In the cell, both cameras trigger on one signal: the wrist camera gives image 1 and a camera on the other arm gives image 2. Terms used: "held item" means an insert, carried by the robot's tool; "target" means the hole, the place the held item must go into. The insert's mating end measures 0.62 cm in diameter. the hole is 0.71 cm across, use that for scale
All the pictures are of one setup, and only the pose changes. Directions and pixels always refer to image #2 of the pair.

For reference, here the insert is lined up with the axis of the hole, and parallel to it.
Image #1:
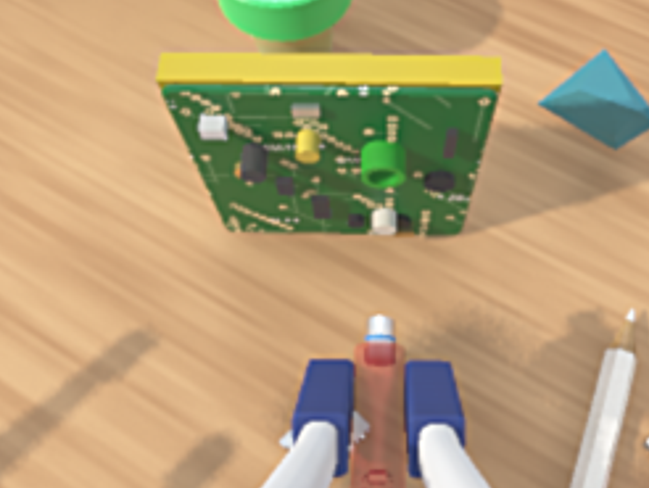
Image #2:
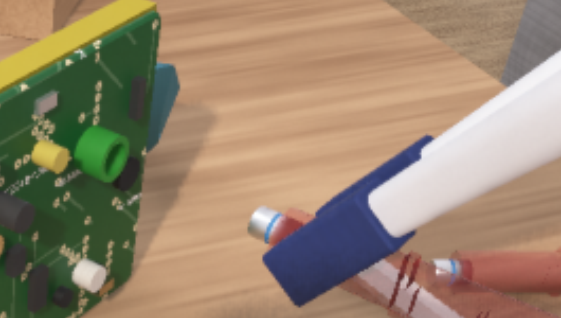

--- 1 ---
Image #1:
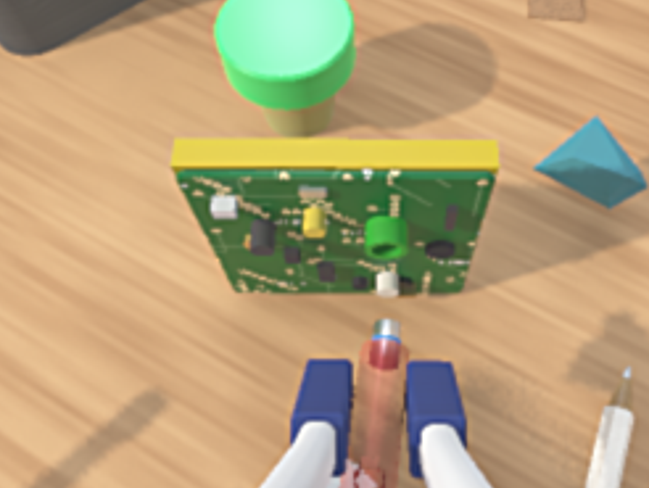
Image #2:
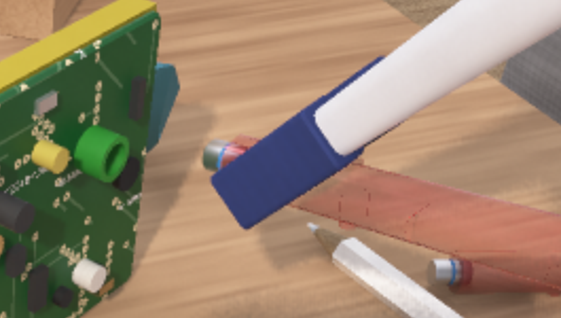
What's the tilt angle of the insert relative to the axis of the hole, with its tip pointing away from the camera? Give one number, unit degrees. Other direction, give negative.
11
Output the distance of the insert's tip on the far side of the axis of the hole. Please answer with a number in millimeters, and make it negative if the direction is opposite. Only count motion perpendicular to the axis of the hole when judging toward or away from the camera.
-5.1
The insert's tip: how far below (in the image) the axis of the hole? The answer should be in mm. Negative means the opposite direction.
-8.2
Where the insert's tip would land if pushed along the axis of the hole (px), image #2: [120, 116]
